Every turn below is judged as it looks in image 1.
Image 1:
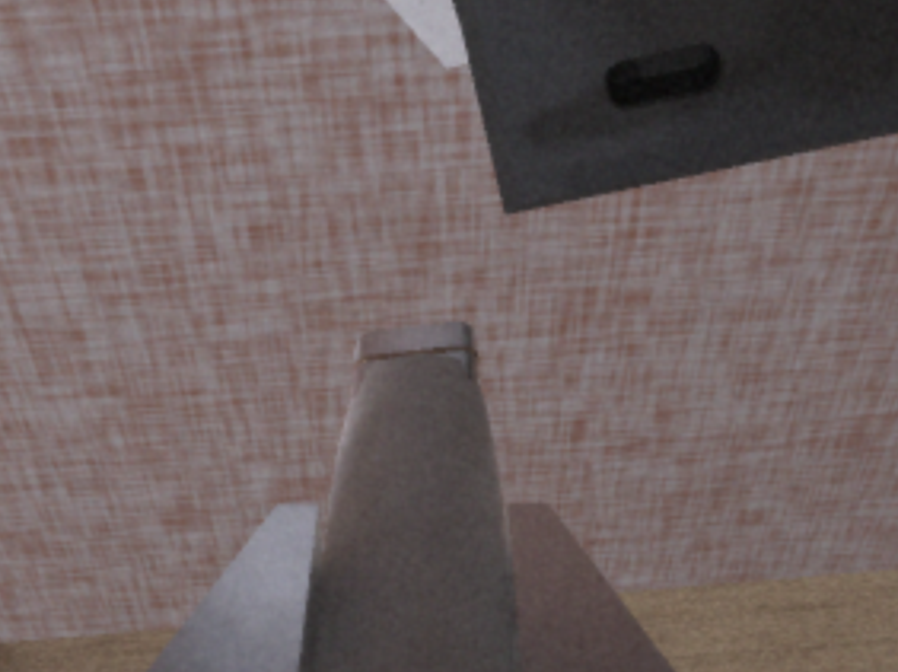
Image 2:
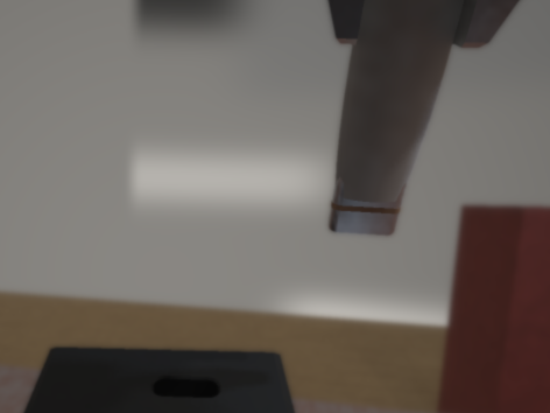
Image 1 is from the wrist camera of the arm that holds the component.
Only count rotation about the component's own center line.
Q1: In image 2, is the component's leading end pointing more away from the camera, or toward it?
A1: Away
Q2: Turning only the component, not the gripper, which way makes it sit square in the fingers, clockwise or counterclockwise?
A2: Clockwise
